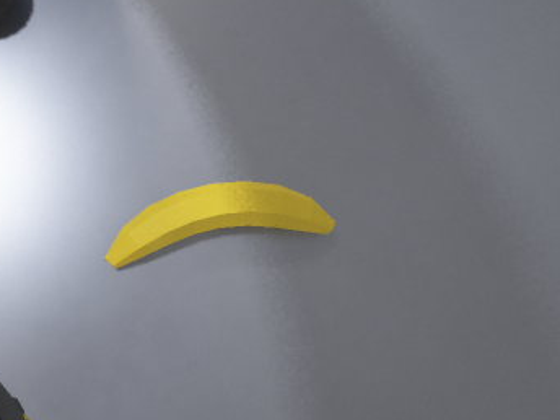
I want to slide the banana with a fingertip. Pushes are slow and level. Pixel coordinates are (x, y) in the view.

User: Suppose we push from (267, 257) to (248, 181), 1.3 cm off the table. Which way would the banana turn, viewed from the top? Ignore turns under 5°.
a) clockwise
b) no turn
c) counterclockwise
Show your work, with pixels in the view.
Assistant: In the view, it goes mostly up.
The center of mass is at (217, 214).
The push's line passes right of the center of mass.
Pushing up, right of the center of mass, turns it counterclockwise.
Answer: c
